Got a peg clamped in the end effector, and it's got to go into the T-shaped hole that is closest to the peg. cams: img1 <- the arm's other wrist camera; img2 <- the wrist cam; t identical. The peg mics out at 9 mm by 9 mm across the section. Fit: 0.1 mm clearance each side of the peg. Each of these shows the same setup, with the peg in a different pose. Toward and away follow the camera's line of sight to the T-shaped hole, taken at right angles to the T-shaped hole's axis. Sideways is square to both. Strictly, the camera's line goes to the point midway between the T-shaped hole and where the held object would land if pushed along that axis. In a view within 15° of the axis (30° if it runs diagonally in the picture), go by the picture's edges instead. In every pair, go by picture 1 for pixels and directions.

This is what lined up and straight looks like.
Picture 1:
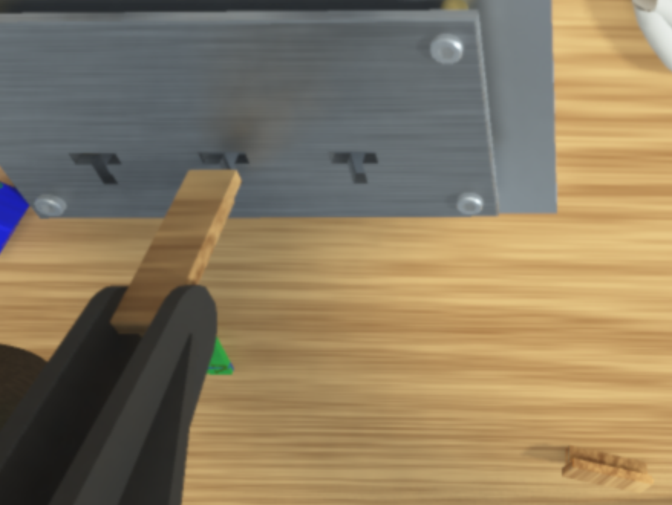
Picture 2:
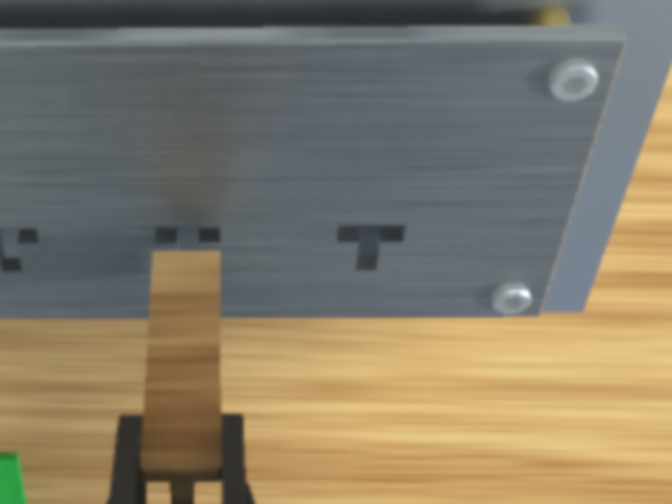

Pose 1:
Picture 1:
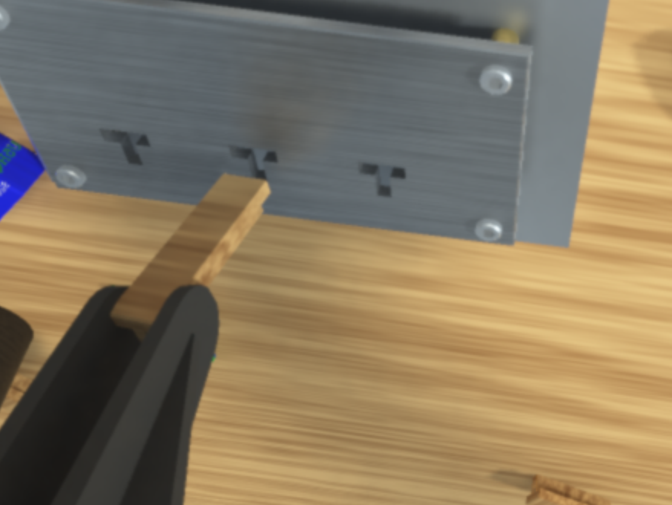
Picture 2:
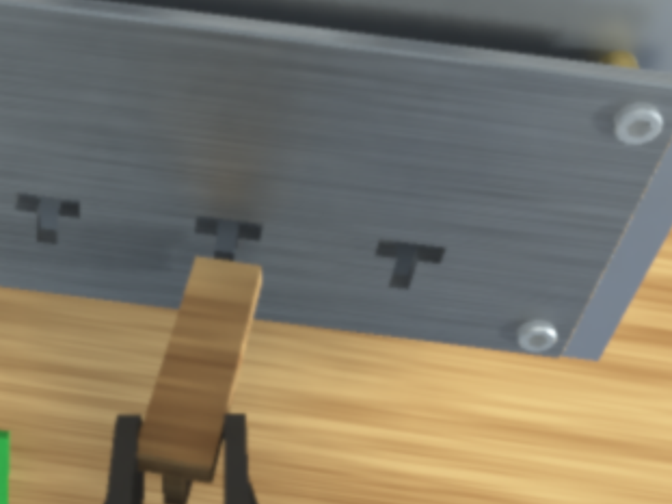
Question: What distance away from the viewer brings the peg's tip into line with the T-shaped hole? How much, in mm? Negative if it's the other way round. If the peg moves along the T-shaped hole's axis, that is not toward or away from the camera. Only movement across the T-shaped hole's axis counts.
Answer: -1.5
